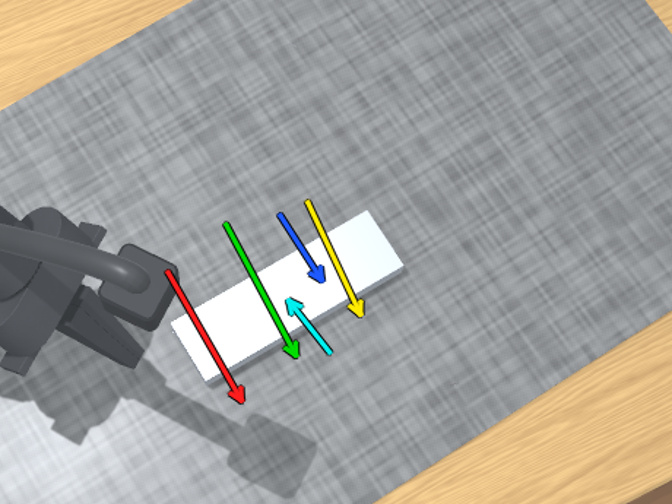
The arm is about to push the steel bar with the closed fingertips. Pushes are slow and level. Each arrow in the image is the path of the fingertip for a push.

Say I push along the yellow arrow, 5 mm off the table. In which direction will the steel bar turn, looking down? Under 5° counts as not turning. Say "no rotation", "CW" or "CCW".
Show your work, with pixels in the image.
The push goes from [307, 201] to [360, 314].
In the image, it goes mostly down.
The center of mass is at [287, 297].
The push's line passes right of the center of mass.
Pushing down, right of the center of mass, turns it clockwise.
Answer: CW
